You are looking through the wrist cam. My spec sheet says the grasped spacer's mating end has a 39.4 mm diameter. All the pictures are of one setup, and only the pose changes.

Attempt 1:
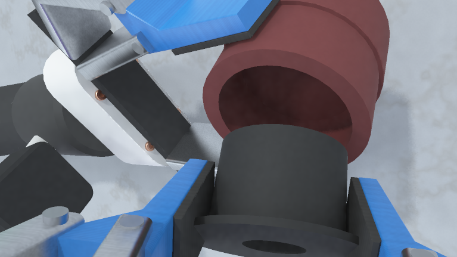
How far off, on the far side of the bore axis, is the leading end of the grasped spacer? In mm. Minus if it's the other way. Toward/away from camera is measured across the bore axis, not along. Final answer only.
7.7
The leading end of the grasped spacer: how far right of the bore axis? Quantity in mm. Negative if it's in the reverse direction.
3.7
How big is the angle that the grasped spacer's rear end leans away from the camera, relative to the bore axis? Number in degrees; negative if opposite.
13

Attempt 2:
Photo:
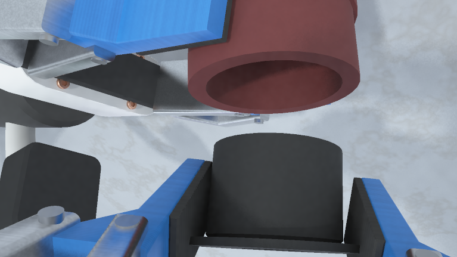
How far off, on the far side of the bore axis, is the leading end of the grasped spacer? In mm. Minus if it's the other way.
3.0
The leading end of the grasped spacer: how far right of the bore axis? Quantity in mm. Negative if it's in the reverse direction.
0.1
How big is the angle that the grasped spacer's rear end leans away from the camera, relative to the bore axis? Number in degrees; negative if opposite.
-3

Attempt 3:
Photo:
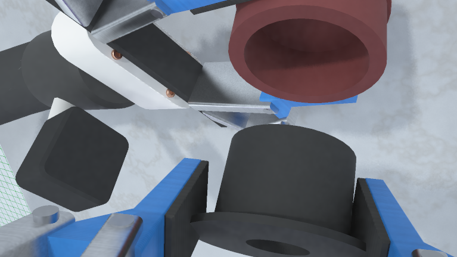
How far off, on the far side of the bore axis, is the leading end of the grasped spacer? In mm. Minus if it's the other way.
4.5
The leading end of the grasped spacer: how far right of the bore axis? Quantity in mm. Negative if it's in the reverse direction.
-0.8
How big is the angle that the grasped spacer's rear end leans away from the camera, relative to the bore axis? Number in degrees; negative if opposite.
0

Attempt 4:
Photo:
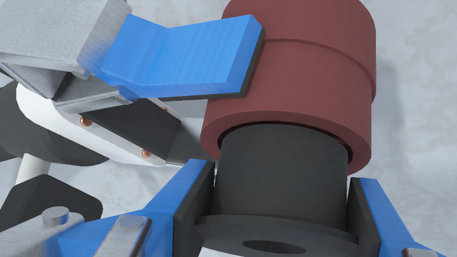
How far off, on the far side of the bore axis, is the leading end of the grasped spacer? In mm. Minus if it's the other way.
0.0
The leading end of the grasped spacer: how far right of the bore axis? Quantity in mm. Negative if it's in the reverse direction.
0.0
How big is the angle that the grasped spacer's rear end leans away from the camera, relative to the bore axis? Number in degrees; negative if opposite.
0

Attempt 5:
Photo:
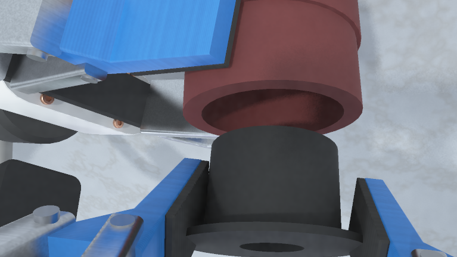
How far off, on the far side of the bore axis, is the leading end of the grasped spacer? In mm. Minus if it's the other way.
7.6
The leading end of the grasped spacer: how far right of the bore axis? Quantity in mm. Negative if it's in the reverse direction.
0.3
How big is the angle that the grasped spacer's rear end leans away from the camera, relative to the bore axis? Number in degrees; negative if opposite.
-7

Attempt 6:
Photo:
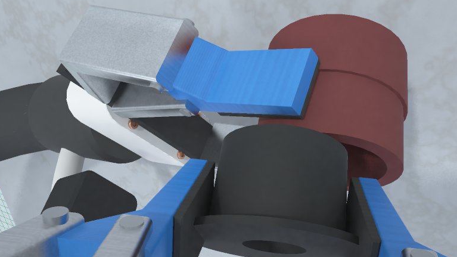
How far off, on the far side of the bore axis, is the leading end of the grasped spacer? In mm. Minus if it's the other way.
-18.8
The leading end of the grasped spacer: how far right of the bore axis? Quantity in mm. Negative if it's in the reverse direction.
-14.2
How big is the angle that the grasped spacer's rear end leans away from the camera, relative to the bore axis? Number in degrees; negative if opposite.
0

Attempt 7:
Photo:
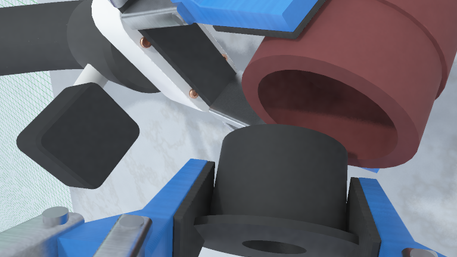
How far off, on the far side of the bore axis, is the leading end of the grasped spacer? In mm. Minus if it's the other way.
14.8
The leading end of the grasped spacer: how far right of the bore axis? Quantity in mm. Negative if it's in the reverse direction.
-6.2
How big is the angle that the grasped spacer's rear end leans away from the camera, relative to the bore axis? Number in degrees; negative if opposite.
-3

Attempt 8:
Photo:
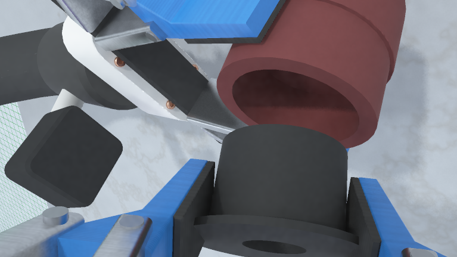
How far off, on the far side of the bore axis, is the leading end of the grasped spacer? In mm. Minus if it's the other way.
2.4
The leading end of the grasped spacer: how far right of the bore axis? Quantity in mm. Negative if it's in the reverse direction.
1.3
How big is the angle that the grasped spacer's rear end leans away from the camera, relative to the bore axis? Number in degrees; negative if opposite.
-1
